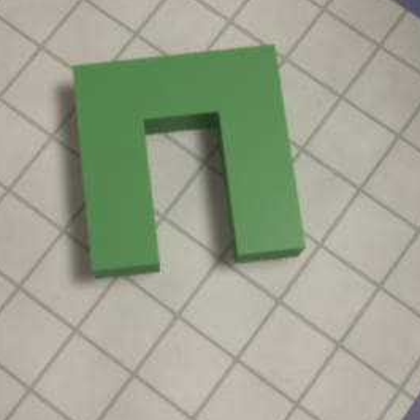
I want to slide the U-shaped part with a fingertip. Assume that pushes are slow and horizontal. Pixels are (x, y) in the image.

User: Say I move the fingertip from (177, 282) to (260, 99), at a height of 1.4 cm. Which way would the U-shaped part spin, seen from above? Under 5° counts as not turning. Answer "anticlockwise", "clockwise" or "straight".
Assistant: anticlockwise
